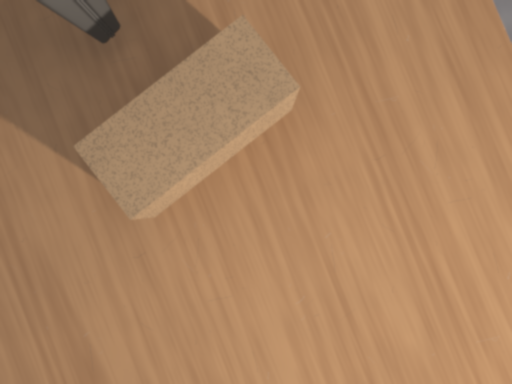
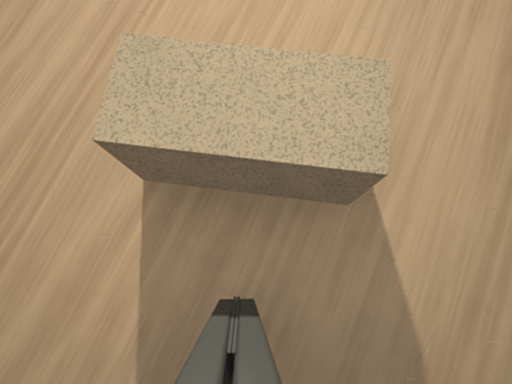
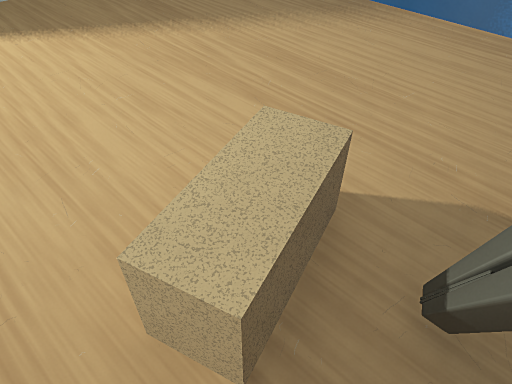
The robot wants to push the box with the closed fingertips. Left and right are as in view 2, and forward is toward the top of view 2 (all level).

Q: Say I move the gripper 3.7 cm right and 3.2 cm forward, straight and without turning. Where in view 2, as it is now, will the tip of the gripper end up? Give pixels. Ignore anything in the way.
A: [322, 233]

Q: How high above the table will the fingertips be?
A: 1.1 cm

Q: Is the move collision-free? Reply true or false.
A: true
